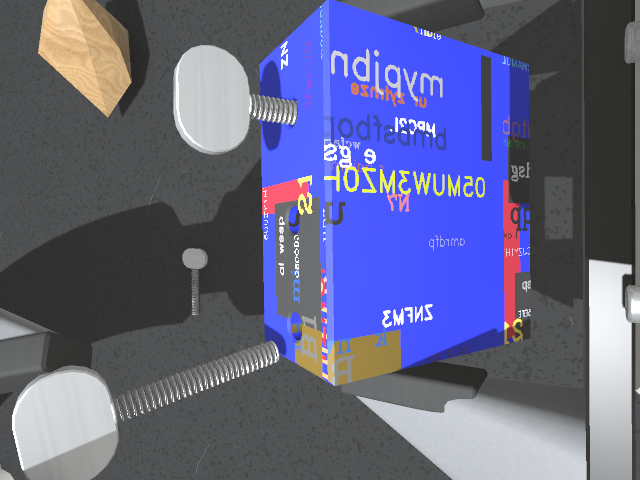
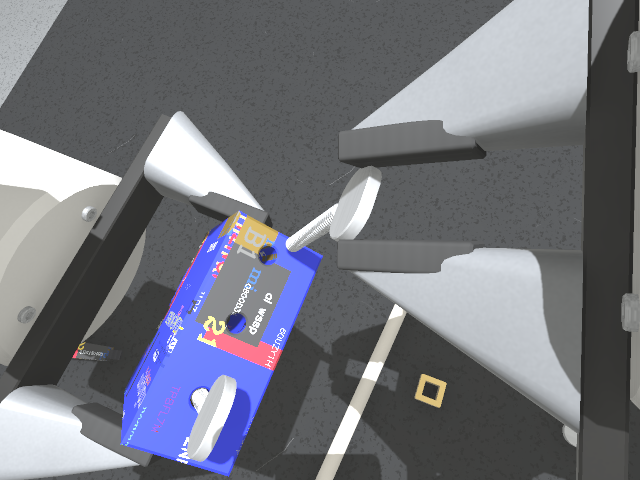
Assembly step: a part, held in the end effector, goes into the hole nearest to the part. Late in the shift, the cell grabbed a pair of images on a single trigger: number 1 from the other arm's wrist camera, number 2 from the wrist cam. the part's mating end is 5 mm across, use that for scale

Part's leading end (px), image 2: (292, 244)
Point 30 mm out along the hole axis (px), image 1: (140, 349)
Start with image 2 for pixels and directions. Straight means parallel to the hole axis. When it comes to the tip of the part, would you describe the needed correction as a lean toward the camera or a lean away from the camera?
Away
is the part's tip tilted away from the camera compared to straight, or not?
no
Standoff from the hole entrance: 2.5 mm
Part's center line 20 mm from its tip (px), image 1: (183, 384)
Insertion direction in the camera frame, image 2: [-0.42, 0.10, 0.90]
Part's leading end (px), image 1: (274, 350)
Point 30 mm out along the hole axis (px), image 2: (305, 247)
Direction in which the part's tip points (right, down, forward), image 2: [-0.42, 0.25, 0.87]
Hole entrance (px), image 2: (268, 255)
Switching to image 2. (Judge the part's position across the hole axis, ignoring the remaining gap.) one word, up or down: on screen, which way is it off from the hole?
up
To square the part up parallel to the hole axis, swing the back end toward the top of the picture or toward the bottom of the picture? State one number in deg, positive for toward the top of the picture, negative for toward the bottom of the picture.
-9
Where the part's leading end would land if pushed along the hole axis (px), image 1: (284, 349)
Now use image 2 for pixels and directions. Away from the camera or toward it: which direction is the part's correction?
Toward the camera.
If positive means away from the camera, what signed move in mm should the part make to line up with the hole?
-7.6 mm
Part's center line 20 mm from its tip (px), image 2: (319, 226)
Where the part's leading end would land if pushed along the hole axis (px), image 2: (289, 245)
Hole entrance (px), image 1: (294, 326)
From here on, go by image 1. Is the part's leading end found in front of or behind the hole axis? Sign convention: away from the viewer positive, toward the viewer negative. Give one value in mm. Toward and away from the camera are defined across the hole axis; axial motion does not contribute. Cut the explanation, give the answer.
6.4
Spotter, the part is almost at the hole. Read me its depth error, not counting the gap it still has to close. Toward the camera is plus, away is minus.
-6.4 mm
